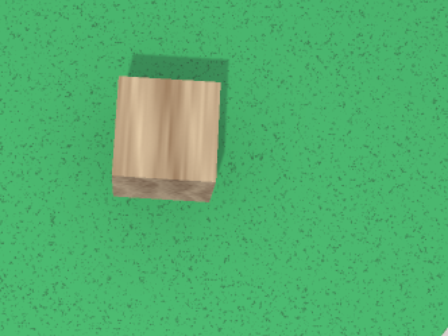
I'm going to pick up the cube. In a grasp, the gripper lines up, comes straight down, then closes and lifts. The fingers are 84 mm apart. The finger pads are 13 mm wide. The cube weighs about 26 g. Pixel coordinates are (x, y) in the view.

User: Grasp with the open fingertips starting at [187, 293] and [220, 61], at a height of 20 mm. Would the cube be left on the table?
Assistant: No
